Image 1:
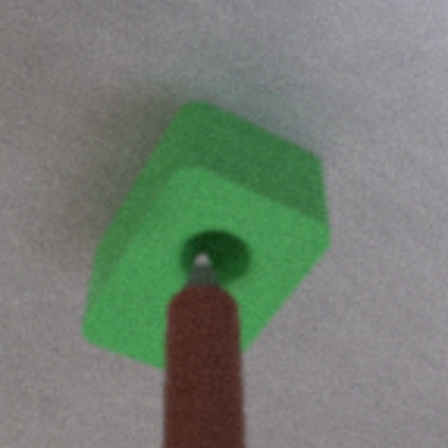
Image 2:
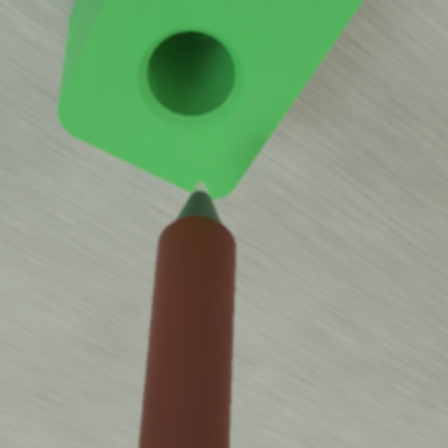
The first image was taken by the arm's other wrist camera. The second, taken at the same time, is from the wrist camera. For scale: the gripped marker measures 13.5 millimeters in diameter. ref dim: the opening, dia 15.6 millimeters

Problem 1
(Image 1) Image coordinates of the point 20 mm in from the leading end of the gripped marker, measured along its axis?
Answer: (203, 323)

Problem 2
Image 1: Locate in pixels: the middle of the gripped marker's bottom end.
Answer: (202, 257)

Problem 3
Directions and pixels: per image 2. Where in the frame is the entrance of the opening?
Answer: (191, 80)

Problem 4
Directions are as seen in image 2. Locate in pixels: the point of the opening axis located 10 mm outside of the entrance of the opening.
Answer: (190, 115)

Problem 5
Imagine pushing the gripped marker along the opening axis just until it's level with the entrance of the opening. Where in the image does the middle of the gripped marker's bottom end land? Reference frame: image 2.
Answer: (201, 139)

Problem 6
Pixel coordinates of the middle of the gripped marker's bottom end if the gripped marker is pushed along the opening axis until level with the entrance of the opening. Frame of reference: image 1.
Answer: (204, 220)

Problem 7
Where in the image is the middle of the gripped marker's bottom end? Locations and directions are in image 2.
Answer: (201, 185)

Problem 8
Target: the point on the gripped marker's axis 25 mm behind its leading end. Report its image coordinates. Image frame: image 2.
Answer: (194, 283)

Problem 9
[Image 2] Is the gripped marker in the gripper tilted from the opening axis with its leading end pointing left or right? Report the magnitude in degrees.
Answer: 2° right

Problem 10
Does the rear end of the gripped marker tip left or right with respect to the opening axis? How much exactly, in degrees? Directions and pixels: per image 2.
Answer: 2° left

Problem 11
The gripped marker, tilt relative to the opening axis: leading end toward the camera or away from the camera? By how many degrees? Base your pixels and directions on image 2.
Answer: 0°

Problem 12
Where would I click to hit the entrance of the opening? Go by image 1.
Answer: (214, 263)

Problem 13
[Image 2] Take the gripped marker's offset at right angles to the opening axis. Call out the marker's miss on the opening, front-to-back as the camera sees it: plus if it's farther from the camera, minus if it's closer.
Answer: +11 mm

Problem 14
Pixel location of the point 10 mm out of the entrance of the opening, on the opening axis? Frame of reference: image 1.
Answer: (213, 292)

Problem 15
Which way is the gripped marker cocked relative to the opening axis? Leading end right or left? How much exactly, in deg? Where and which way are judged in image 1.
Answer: 2° left

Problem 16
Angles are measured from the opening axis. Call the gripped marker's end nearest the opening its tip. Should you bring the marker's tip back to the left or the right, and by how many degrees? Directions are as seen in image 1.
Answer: The right, 2°
